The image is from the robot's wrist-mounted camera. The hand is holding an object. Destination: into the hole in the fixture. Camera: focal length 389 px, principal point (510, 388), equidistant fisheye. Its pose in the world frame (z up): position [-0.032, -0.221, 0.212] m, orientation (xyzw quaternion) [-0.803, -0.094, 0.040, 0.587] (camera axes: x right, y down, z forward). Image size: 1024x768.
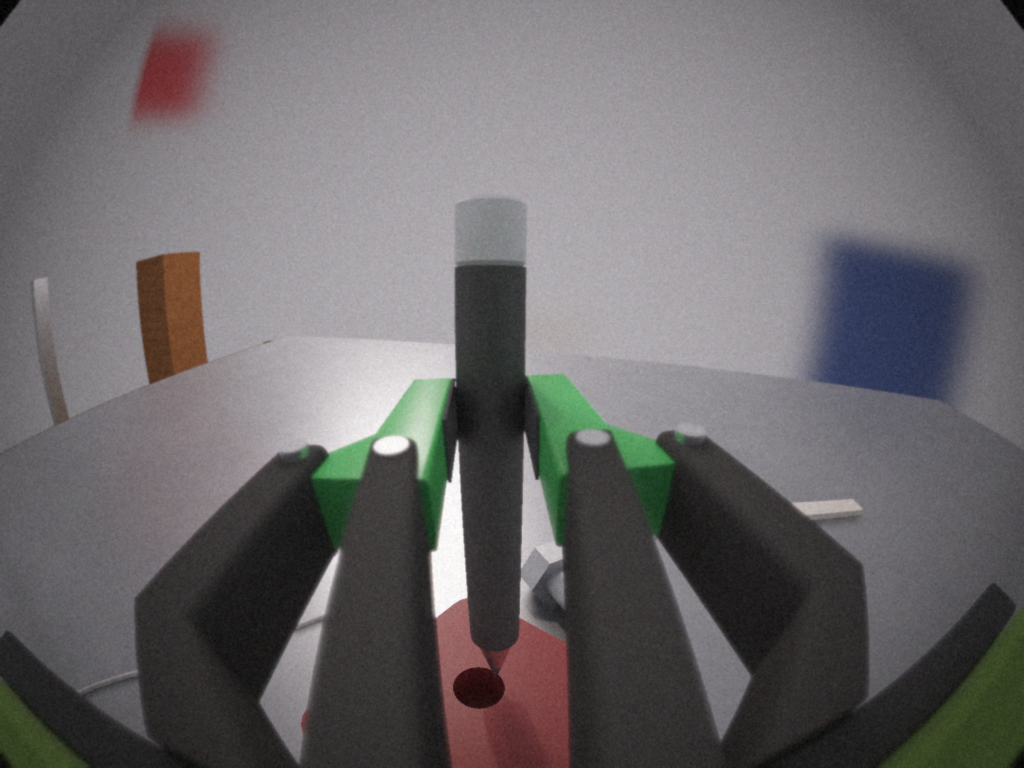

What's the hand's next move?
Tilt the object's rear end 2° to the right and 4° nearer to the camera, pivoting on its bottom. Move the object 6.1 mm to the left and 1.9 mm nearer to the camera. Then guide it straight in.

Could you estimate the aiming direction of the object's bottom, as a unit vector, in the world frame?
[0.05, -0.06, -1.00]

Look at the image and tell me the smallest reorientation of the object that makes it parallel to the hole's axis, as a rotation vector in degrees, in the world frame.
[3, 3, 0]

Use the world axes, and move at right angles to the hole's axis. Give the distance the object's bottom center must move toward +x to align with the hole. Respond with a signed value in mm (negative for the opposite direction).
-5.5

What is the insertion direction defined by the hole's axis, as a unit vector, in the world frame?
[0.00, 0.00, -1.00]
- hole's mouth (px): (478, 687)
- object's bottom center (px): (495, 673)
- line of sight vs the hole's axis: 28°
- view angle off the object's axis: 34°
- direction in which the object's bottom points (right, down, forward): [-0.01, 0.97, 0.24]
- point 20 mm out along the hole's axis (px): (478, 661)
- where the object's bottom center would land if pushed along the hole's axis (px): (495, 683)
